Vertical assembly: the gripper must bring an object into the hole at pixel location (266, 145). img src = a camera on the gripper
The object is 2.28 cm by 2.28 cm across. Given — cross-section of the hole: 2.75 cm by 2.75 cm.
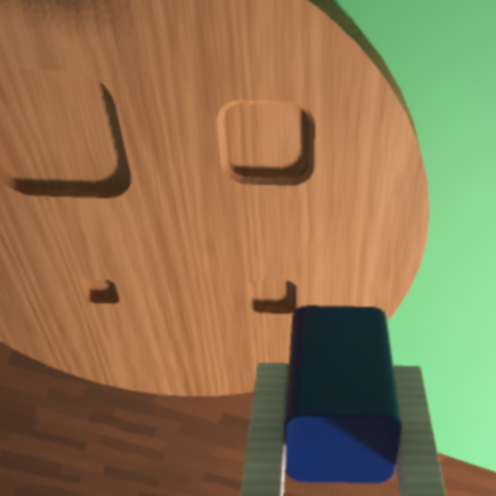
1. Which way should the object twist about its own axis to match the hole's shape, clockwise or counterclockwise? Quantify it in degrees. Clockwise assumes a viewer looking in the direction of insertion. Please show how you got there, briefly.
Across its leading end, its midline runs from (293,338) to (382,340)
Matched to the hole, that would run from (293,338) to (382,340)
So it's rolled about 0°
So: 0 deg
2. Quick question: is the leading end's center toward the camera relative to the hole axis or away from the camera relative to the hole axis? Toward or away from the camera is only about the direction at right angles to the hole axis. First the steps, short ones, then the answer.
Leading end at (337,339), hole at (266,145)
Gap along the axis ≈ 67.5 mm
Pushed straight in, it lands at (336,186)
Its miss has a component of 35.0 px away from the camera
Scale that way ≈ 2.54 px/mm
Offset = 35.0 / 2.54 = 13.8 mm
So: Away
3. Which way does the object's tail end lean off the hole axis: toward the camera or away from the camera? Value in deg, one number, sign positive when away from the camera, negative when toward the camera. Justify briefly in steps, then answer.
Leading end at (337,339)
30 mm back along its center line: (341,446)
If it were straight, that would be at (338,452)
The difference has a component of 6.1 px toward the camera
At about 2.66 px/mm, that's 6.1 / 2.66 = 2.3 mm
Its tail end leans asin(2.3 / 30) = 4° that way, so its leading end points away from the camera
So: -4
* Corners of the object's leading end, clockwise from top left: (293,304), (386,306), (378,370), (293,368)
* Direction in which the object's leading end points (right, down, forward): [0.01, -0.56, 0.83]
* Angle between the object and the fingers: 0 deg
